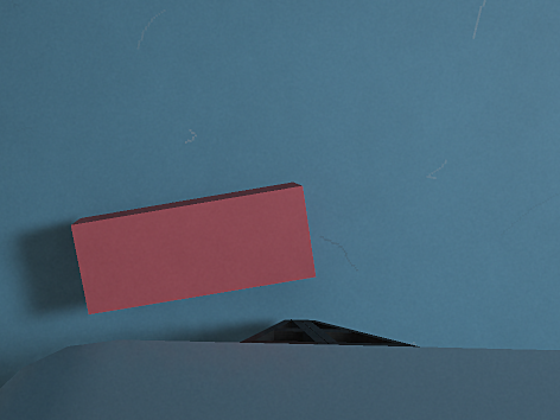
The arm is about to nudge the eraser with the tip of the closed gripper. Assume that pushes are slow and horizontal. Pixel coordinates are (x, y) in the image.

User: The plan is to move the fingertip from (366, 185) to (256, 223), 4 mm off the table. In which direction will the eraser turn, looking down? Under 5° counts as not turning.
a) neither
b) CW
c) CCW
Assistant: a
